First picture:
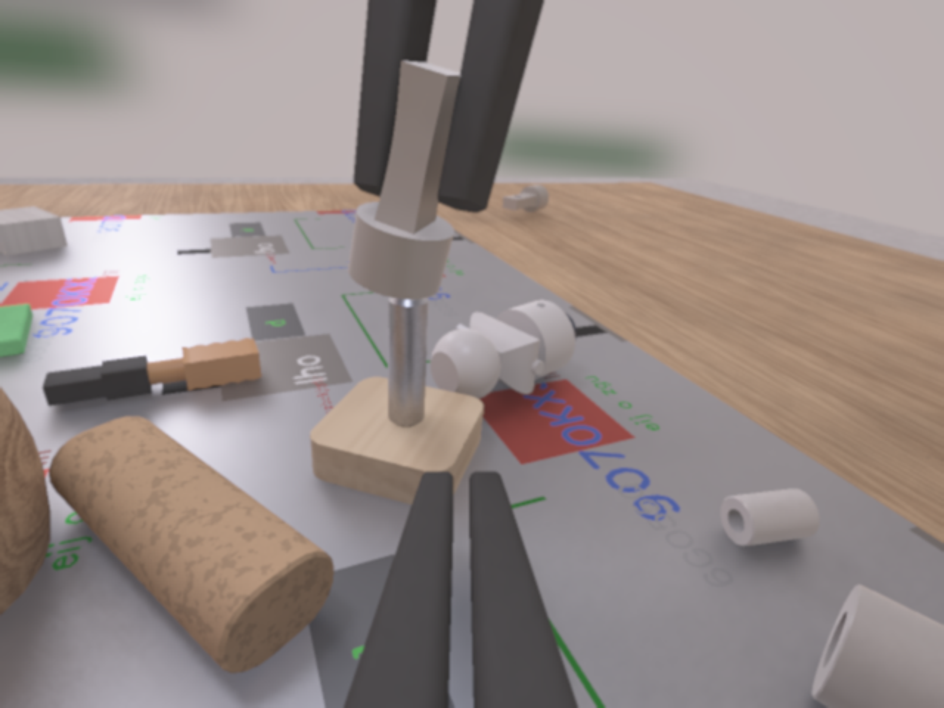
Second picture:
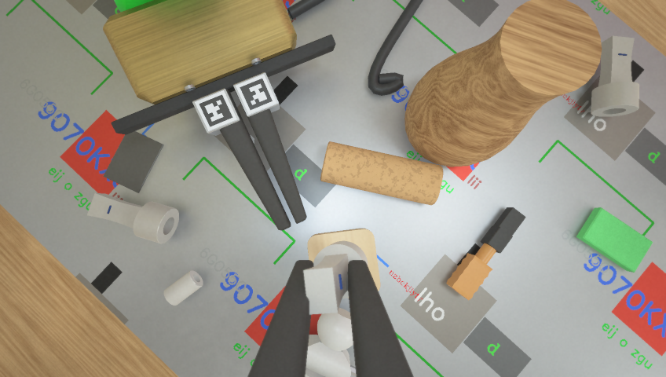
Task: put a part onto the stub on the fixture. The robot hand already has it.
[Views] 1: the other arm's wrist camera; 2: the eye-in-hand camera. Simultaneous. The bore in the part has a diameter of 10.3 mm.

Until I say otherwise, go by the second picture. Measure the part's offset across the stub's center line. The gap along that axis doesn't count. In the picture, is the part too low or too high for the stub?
It's too high in the picture.

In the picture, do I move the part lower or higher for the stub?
Move it lower in the picture.

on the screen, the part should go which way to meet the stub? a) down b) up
a

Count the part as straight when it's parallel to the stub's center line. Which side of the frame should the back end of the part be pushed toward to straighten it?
Right
